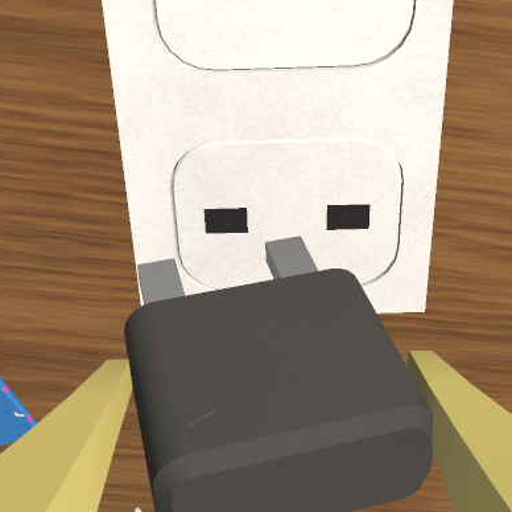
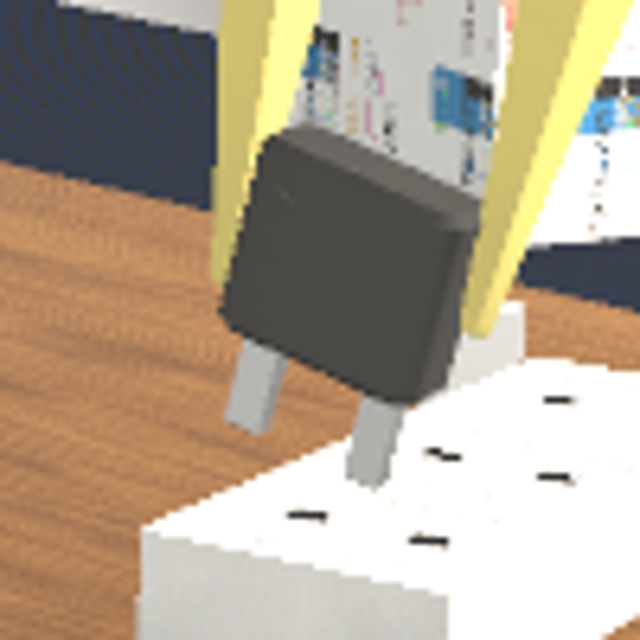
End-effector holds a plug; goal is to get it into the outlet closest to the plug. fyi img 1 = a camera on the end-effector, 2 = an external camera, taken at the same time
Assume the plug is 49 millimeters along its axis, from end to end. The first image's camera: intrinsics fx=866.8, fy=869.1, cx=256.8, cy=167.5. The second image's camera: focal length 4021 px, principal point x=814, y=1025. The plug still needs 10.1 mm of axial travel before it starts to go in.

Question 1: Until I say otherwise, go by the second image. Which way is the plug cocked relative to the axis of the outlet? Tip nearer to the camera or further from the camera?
Further

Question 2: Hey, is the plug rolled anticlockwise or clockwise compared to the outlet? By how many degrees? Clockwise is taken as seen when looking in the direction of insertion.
0.0°

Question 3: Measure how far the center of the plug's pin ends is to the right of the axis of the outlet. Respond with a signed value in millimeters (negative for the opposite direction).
-11

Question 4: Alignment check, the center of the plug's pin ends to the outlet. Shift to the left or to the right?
Right

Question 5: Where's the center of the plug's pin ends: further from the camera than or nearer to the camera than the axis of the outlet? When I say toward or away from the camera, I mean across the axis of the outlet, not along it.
Further

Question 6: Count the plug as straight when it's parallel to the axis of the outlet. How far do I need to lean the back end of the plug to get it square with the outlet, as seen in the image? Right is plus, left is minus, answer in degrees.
-11.9°

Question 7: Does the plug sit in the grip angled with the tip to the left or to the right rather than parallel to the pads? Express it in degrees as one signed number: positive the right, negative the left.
-13.8
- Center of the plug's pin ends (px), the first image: x=220, y=257
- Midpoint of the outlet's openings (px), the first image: x=287, y=219
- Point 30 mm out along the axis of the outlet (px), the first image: x=294, y=332
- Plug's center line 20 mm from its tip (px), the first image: x=248, y=335
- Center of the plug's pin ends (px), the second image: x=304, y=454
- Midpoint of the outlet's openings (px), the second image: x=369, y=528
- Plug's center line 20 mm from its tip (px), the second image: x=335, y=339
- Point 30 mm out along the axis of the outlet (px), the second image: x=377, y=343
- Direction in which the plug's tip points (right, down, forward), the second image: [-0.30, 0.83, 0.47]
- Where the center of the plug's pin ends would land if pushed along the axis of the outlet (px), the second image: x=302, y=515
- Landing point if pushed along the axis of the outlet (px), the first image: x=221, y=223
